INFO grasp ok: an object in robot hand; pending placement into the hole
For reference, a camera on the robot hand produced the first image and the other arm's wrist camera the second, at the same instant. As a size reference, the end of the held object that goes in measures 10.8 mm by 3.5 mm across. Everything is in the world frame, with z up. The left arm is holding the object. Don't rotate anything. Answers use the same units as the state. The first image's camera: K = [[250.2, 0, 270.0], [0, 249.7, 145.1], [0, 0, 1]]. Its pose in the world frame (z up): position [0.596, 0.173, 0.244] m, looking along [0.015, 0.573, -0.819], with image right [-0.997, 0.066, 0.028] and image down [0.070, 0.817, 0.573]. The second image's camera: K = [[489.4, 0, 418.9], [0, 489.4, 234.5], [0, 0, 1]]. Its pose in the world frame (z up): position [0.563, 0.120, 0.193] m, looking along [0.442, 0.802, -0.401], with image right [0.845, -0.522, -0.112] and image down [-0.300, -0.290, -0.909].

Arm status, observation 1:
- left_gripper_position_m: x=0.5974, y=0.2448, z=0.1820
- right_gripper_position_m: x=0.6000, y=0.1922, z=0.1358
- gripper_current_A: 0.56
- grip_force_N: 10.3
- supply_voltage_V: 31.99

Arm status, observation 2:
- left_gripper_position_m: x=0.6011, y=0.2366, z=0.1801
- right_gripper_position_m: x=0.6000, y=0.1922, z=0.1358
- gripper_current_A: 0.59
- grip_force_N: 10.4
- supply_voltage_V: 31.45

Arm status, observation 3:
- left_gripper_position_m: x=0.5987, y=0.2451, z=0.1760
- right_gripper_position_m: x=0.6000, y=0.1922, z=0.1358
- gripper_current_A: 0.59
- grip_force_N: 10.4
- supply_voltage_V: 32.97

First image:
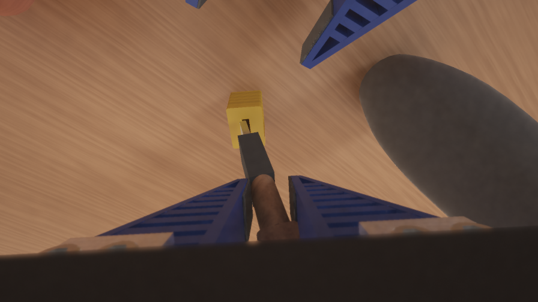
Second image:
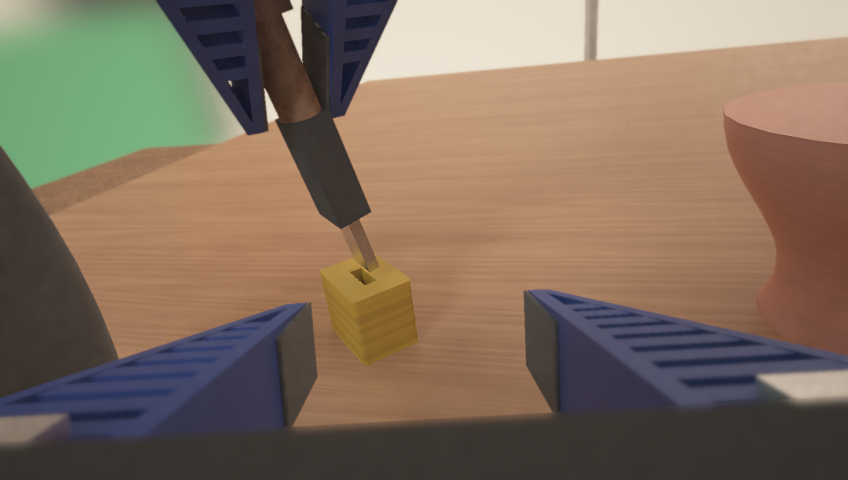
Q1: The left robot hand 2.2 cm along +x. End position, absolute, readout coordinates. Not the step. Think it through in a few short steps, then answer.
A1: Now at x=0.5987, y=0.2451, z=0.1760
Move by x=0.0220, y=0.0000, z=0.0000
x: 0.5987 + 0.0220 = 0.6207
y: 0.2451 + 0.0000 = 0.2451
z: 0.1760 + 0.0000 = 0.1760
Answer: x=0.6207, y=0.2451, z=0.1760
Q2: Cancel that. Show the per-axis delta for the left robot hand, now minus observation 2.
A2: x=-0.0024, y=0.0085, z=-0.0041
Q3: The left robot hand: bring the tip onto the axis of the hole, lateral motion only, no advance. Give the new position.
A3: x=0.5976, y=0.2473, z=0.1760
